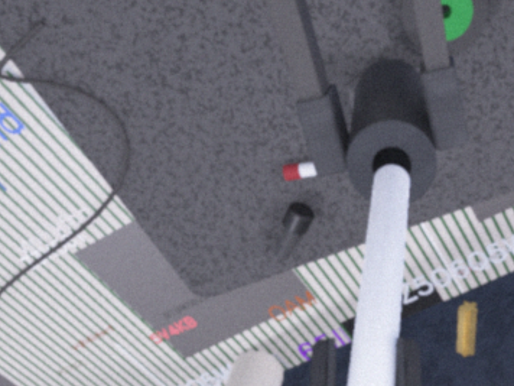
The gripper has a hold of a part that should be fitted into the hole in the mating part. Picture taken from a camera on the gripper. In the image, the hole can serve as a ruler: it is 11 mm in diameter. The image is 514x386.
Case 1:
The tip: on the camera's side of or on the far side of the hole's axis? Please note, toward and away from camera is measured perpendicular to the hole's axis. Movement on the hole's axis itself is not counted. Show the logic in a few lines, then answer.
Tip at [392, 178], hole at [391, 165]
Gap along the axis ≈ 3.2 mm
Pushed straight in, it lands at [392, 173]
Its miss has a component of 7.9 px away from the camera
Scale that way ≈ 3.43 px/mm
Offset = 7.9 / 3.43 = 2.3 mm
Answer: Far side
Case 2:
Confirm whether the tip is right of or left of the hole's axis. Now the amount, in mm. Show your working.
Tip at [392, 178], hole at [391, 165]
Gap along the axis ≈ 3.2 mm
Pushed straight in, it lands at [392, 173]
Its miss has a component of 0.5 px right
Scale that way ≈ 3.63 px/mm
Offset = 0.5 / 3.63 = 0.1 mm
Answer: Right, 0.1 mm
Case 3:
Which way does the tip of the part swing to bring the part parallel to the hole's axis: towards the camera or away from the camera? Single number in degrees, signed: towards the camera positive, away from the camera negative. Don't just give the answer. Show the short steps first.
Tip at [392, 178]
50 mm back along its center line: [379, 307]
If it were straight, that would be at [392, 278]
The difference has a component of 31.1 px away from the camera
At about 3.78 px/mm, that's 31.1 / 3.78 = 8.2 mm
Its rear end leans asin(8.2 / 50) = 9° that way, so its tip points towards the camera
Answer: -9
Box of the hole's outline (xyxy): [371, 146, 411, 184]
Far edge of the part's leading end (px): [392, 191]
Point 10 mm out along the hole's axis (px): [391, 181]
